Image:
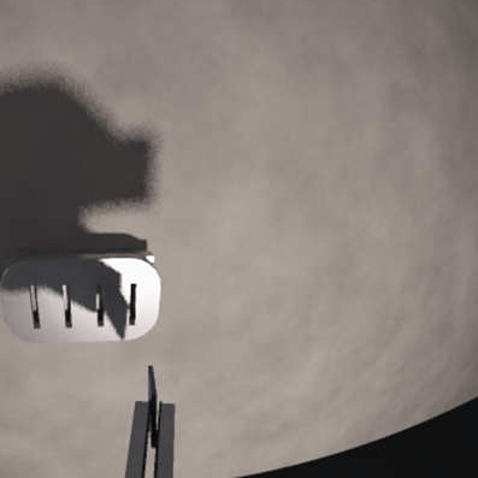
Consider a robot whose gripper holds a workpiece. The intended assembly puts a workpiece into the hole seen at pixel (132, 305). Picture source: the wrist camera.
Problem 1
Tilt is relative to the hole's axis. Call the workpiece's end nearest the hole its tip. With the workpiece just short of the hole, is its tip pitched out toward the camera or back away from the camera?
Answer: Back away from the camera
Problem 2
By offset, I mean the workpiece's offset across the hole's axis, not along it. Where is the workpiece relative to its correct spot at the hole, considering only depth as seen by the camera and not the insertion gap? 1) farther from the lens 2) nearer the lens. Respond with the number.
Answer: 1
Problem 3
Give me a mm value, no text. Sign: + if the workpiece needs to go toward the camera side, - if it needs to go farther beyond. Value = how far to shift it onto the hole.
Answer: 22.1
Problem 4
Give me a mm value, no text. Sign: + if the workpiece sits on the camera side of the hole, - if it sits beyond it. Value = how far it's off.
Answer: -22.1
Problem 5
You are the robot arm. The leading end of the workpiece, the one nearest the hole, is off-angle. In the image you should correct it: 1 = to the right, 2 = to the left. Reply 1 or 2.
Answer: 2
